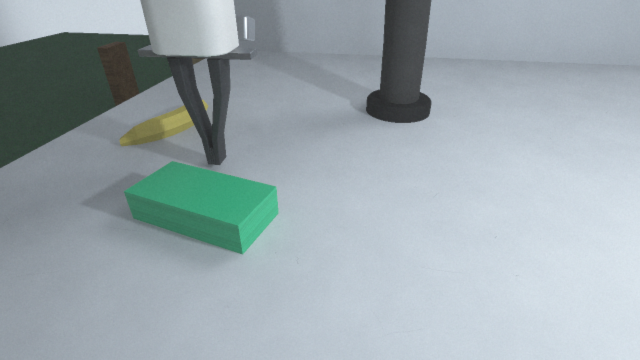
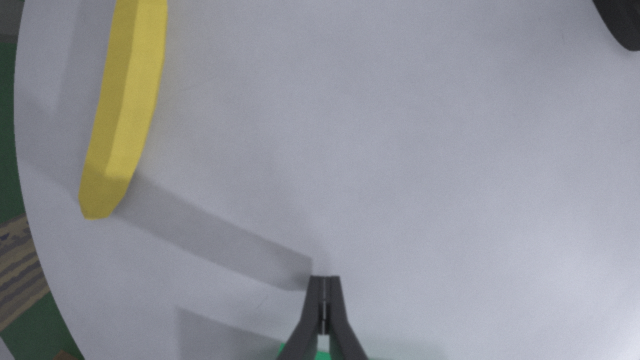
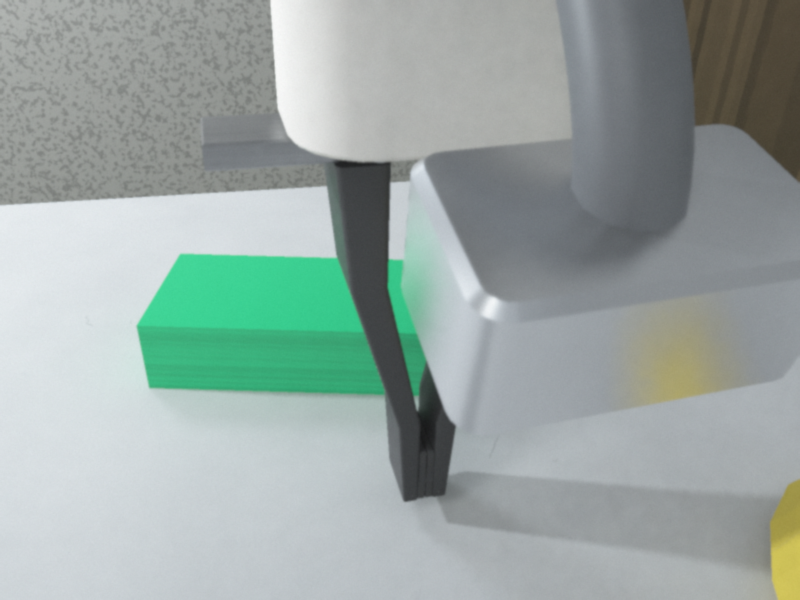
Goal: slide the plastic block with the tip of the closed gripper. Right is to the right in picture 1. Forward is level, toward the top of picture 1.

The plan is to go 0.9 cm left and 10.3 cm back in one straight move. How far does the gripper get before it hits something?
About 3.9 cm
